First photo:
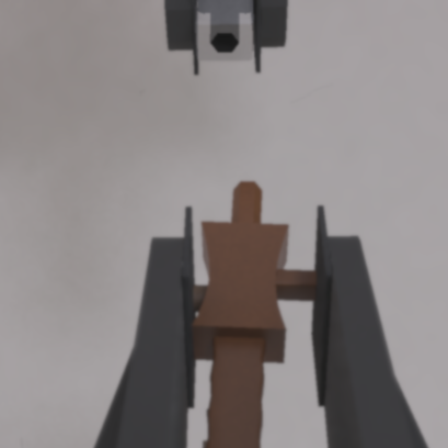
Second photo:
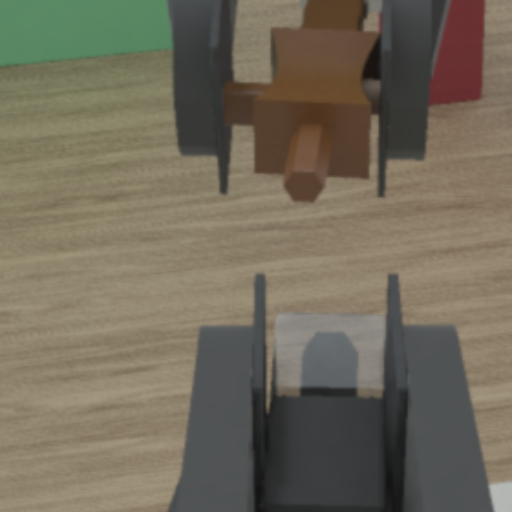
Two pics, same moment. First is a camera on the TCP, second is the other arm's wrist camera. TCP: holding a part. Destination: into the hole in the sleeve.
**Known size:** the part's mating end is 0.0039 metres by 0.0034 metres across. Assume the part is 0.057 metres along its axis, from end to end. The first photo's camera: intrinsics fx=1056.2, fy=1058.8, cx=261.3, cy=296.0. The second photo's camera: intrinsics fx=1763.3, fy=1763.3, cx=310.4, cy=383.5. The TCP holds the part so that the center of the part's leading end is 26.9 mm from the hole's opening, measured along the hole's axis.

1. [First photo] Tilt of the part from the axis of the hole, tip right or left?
Right
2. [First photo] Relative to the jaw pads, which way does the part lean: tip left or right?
Right
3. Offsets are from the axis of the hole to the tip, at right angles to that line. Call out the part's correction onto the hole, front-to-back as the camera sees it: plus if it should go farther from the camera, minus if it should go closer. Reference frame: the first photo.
-1.0 mm
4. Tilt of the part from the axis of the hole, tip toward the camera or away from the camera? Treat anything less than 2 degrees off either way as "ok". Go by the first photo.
ok
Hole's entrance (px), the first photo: (224, 42)
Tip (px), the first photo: (247, 188)
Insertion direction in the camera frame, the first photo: [-0.02, -0.83, 0.56]
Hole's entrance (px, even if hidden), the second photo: (330, 351)
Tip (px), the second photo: (303, 186)
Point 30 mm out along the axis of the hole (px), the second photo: (337, 160)
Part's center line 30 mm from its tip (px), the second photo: (329, 41)
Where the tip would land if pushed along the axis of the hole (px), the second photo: (291, 361)
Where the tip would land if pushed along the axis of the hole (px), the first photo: (245, 48)
